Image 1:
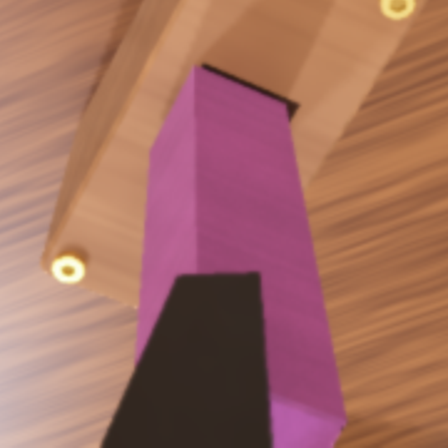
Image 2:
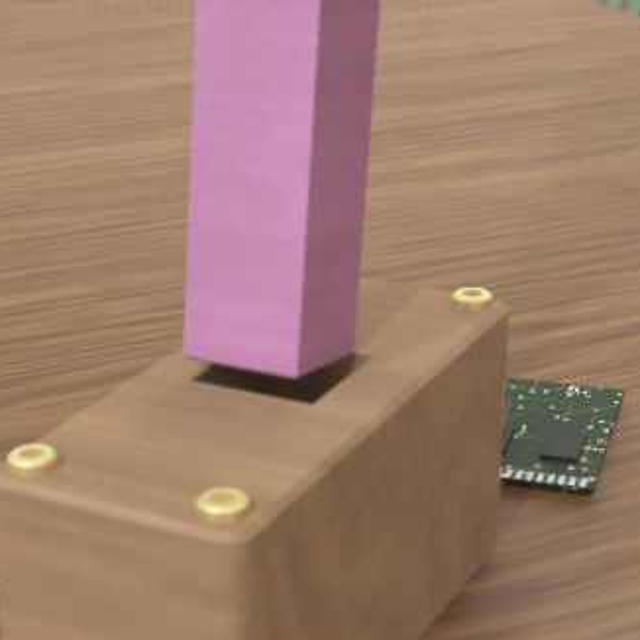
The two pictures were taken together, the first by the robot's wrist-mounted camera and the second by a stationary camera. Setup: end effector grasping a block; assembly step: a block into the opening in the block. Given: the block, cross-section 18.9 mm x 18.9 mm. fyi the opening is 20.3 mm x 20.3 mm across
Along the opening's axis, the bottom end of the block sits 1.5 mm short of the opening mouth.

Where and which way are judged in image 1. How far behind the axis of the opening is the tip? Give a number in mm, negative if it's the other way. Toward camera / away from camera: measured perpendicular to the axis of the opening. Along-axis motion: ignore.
-0.7
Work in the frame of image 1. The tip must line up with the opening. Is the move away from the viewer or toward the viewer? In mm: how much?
Away, 0.7 mm
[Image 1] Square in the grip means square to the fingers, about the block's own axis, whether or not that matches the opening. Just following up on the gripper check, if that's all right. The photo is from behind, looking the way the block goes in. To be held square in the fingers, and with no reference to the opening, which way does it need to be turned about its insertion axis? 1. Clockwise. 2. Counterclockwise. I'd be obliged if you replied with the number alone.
2
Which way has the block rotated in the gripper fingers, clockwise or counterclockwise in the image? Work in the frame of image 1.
Clockwise
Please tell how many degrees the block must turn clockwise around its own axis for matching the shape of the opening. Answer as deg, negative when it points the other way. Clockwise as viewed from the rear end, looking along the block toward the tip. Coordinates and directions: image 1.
-0.2
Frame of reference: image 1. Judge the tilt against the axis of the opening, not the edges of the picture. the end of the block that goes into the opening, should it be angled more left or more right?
right
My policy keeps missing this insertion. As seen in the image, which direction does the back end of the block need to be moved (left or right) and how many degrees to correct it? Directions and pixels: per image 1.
Left, 3.4 degrees
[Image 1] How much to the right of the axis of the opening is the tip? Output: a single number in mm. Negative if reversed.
-2.0
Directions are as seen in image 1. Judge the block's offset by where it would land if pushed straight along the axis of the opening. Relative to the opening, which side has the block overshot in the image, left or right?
Left
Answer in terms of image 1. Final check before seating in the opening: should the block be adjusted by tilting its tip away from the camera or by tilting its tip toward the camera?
It should be adjusted by tilting its tip 8.0° toward the camera.
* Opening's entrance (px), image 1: [228, 124]
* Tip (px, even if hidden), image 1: [217, 125]
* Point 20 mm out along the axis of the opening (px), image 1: [225, 193]
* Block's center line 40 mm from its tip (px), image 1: [224, 250]
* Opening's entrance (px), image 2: [283, 368]
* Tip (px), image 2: [269, 356]
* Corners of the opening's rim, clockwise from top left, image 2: [190, 380], [256, 335], [373, 356], [312, 404]
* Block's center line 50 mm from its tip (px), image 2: [289, 11]
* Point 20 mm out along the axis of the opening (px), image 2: [281, 240]
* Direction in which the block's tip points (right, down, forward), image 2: [-0.05, 0.95, 0.32]
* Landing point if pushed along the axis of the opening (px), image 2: [269, 366]
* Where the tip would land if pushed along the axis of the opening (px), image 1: [218, 120]
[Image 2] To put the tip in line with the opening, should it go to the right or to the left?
Right
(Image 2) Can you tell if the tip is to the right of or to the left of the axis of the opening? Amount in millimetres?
Left, 2.0 mm
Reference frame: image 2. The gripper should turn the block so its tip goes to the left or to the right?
So the tip goes to the right.
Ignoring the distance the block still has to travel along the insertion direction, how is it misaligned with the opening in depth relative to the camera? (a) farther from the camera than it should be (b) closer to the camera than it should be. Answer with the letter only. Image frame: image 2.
a
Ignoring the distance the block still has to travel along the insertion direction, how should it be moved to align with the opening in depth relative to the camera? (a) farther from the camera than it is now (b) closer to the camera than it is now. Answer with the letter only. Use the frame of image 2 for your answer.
b
